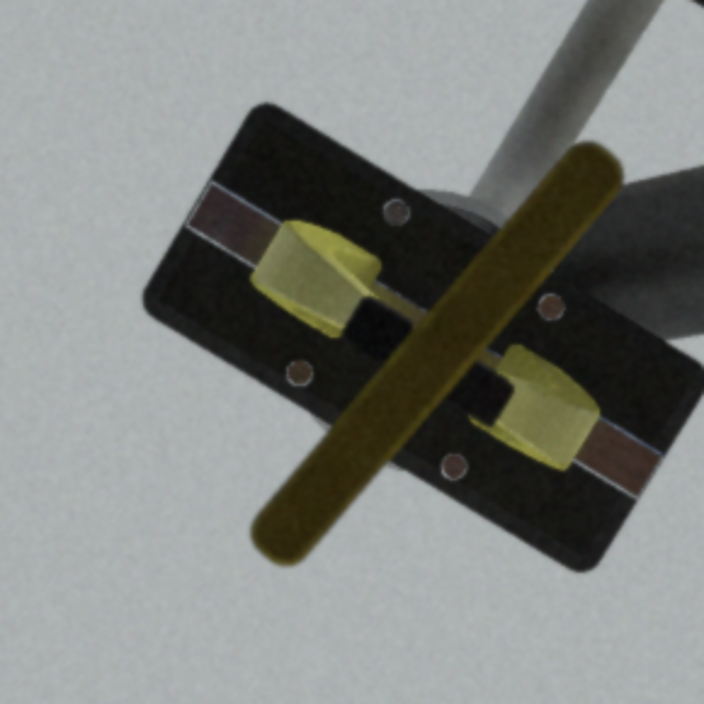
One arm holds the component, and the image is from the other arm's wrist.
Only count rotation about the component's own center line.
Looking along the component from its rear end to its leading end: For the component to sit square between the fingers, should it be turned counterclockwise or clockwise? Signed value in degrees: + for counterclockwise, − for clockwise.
-9.3
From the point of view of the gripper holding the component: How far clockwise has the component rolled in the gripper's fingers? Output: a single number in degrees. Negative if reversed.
-9.3
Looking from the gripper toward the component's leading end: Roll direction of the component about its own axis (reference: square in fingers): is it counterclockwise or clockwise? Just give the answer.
Counterclockwise
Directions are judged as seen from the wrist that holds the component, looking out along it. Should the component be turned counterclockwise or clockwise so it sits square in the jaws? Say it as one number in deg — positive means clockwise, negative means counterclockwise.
+9.3
